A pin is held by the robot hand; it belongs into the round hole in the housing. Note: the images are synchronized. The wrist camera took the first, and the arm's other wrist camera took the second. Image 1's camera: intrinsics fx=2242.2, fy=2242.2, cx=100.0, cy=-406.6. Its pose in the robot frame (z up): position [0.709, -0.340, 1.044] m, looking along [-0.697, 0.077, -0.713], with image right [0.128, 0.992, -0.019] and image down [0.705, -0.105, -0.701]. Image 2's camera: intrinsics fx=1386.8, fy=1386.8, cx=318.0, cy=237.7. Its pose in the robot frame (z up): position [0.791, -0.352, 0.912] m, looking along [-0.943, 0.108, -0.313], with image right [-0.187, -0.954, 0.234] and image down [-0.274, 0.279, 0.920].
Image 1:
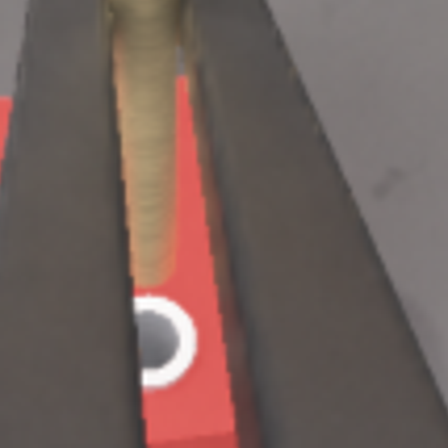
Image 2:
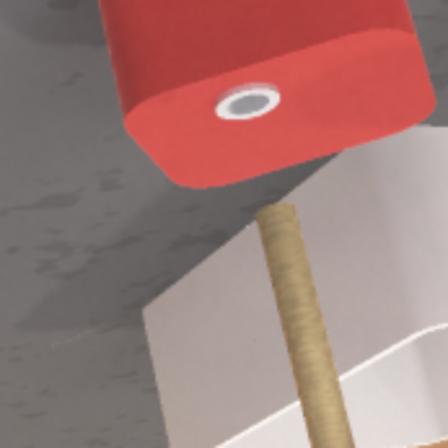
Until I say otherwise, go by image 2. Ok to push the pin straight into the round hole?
Yes. It's lined up and straight, so slide it straight in.
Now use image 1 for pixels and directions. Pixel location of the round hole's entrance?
(148, 340)
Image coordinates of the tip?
(146, 259)
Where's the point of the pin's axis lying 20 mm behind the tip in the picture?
(145, 151)
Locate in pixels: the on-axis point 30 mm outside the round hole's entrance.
(146, 190)
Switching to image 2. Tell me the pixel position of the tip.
(275, 210)
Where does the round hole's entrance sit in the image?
(248, 104)
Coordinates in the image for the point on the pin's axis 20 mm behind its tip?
(307, 341)
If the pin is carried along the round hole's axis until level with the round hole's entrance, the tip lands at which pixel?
(248, 103)
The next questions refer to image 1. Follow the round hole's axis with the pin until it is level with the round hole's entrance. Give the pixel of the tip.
(146, 342)
